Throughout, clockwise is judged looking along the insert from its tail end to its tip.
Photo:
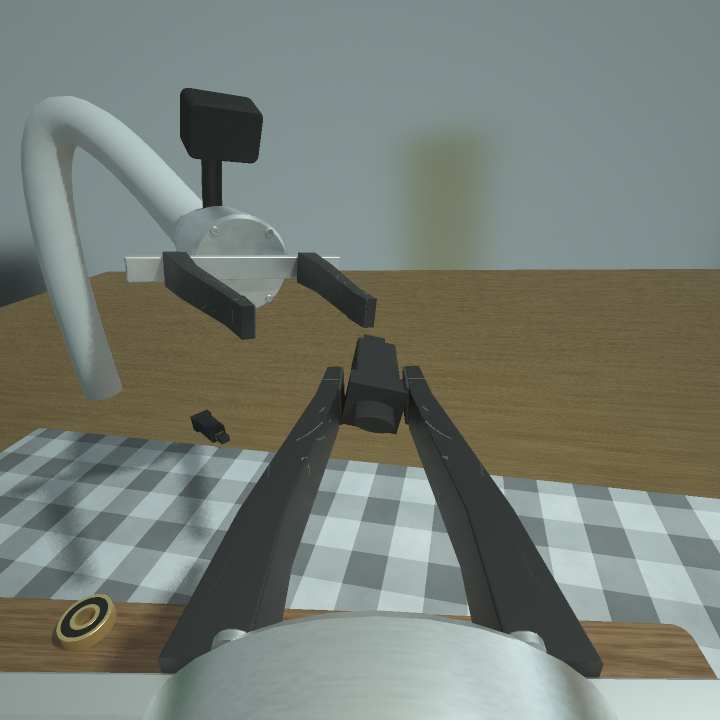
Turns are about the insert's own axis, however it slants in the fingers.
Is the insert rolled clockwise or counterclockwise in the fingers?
clockwise
